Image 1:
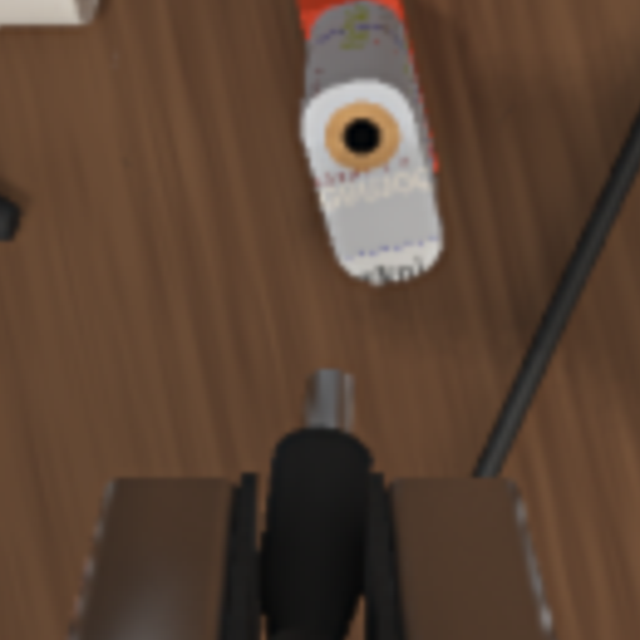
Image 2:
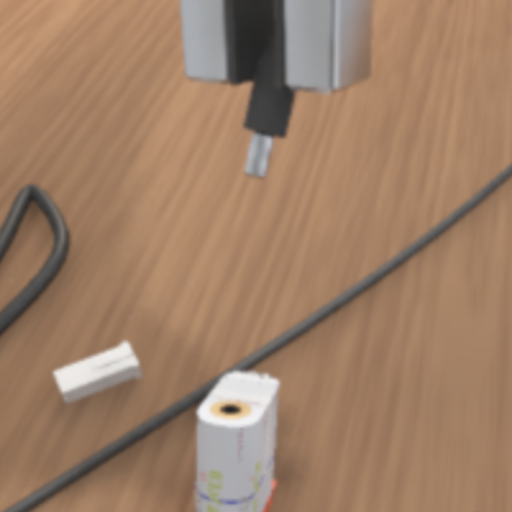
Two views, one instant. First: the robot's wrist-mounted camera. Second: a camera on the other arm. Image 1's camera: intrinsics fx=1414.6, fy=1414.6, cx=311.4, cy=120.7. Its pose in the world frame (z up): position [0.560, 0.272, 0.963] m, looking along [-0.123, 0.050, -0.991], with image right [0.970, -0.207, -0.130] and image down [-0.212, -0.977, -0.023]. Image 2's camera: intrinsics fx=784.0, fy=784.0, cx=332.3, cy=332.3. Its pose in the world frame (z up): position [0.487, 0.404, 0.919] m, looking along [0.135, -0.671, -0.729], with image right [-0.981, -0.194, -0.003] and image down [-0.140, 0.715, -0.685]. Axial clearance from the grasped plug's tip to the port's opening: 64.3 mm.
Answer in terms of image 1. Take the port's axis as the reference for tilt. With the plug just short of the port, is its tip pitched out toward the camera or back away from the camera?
Out toward the camera
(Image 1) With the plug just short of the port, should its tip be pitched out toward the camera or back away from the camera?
Back away from the camera
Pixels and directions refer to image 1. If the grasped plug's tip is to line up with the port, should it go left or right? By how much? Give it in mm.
4 mm right
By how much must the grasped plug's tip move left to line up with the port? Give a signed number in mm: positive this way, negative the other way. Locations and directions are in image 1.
-4
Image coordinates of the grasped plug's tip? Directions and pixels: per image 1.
[330, 379]
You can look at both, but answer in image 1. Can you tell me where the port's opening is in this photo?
[362, 136]
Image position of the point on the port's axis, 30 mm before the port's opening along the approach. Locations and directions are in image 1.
[363, 230]
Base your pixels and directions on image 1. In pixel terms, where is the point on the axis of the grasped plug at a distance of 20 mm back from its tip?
[315, 531]
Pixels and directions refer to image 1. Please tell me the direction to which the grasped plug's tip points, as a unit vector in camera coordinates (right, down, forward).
[0.09, -0.62, 0.78]
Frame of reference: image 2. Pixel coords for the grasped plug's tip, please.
[254, 178]
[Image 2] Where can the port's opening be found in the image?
[230, 409]
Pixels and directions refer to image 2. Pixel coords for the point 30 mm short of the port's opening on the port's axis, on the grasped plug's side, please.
[234, 307]
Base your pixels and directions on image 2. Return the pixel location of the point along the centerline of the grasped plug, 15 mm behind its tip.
[268, 116]
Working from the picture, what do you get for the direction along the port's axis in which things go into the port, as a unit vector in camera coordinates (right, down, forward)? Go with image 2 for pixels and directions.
[-0.08, 0.93, 0.36]
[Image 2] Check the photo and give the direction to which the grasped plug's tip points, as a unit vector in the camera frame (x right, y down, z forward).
[-0.24, 0.96, 0.16]
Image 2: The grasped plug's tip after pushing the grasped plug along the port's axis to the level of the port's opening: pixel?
[243, 412]
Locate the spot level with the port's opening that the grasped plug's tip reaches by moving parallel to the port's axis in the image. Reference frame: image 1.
[336, 138]
